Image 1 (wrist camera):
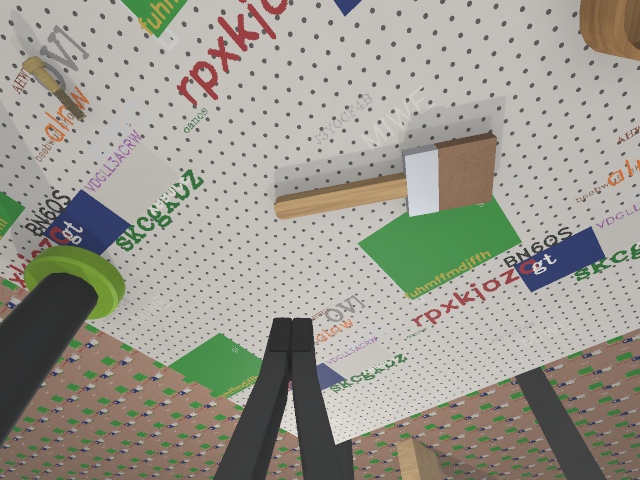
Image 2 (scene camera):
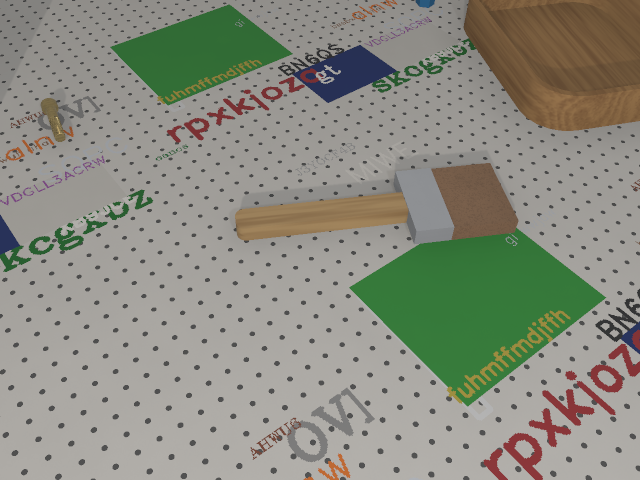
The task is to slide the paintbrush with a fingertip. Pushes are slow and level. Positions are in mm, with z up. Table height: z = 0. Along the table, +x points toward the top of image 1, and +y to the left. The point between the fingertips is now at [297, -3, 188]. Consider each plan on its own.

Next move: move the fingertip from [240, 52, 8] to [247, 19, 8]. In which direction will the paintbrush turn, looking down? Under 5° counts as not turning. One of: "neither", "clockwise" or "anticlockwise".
neither

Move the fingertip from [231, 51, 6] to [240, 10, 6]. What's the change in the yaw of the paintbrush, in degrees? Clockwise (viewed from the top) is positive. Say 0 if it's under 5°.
0

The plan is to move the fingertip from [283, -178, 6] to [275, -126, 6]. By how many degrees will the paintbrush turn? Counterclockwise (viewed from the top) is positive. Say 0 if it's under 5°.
0

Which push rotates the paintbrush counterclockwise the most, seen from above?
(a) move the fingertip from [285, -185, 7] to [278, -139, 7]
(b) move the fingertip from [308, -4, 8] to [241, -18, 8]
(b)

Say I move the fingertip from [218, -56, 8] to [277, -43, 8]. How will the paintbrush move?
It slides, and turns clockwise by about 20° (seen from above).

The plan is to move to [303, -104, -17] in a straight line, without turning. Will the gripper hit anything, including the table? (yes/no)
yes

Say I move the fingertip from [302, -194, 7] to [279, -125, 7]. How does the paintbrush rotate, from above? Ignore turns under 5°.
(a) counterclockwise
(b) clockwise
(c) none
c

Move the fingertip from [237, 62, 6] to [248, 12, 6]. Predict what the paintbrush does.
It slides along with almost no turn.

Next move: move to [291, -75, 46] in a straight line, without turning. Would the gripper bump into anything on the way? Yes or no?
No

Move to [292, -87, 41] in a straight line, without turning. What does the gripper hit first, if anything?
Nothing
